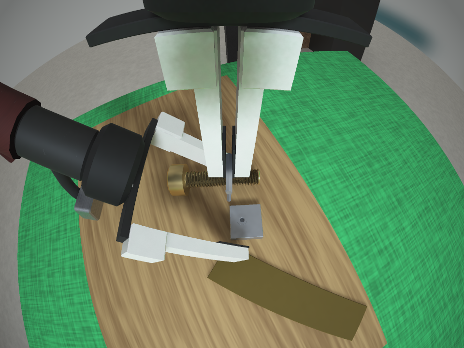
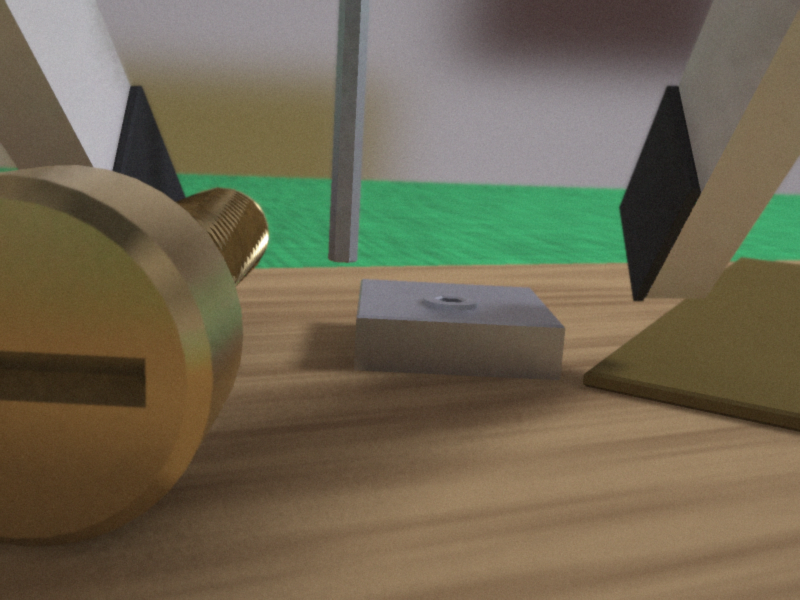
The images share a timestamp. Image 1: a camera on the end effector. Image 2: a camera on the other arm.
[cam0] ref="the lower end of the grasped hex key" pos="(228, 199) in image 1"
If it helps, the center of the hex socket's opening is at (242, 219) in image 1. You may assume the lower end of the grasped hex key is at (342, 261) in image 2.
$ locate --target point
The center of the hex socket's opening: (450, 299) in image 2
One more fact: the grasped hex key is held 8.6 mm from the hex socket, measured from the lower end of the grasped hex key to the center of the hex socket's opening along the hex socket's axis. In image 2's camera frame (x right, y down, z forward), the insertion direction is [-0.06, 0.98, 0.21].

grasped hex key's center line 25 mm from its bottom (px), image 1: (228, 190)
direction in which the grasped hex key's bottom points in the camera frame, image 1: [0.00, 0.48, 0.88]
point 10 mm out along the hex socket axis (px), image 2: (454, 248)
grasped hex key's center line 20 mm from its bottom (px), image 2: (347, 146)
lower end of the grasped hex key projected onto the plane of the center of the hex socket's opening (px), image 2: (340, 308)
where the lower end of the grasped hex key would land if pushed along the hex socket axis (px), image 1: (229, 202)
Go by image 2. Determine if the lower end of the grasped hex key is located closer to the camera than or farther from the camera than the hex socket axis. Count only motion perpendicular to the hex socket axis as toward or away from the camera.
closer
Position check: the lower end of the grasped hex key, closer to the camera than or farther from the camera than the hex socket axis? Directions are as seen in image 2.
closer
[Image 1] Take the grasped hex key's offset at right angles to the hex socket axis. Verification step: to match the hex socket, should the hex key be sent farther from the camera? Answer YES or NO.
NO
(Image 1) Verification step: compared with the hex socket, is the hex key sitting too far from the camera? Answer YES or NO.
YES
